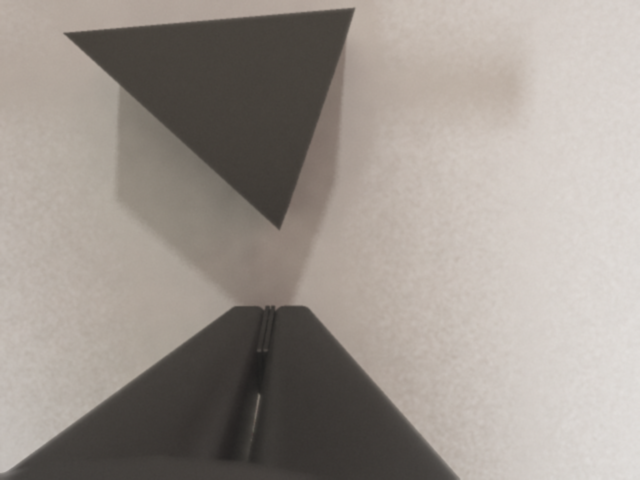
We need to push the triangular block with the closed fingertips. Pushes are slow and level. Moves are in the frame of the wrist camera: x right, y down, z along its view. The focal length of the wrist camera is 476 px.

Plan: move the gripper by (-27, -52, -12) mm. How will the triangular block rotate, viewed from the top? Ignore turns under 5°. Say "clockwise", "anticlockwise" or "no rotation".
clockwise

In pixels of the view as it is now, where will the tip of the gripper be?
(121, 60)

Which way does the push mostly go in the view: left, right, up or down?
up

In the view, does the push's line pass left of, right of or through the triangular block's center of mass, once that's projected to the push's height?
Left of it
